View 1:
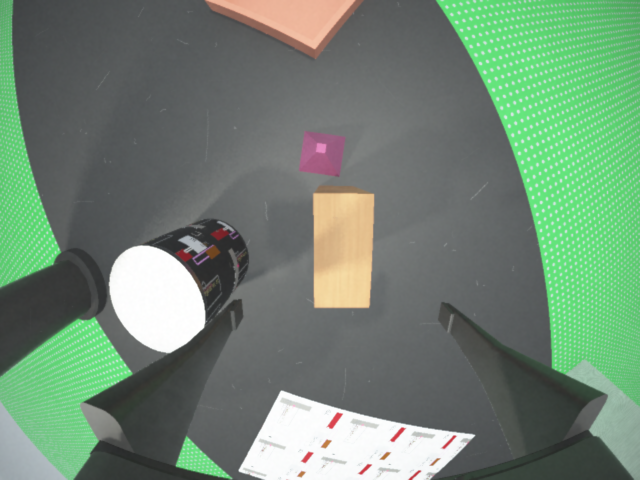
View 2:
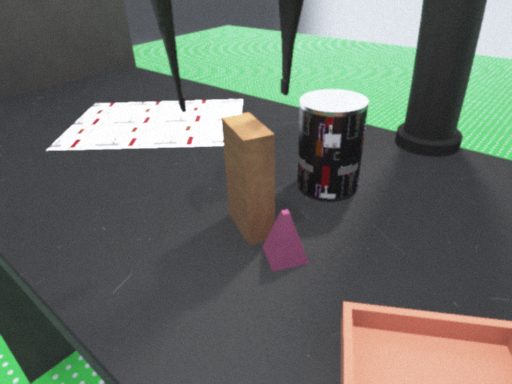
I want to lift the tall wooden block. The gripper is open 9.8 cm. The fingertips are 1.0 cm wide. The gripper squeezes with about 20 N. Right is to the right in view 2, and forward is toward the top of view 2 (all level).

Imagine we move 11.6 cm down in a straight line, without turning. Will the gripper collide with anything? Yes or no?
Yes
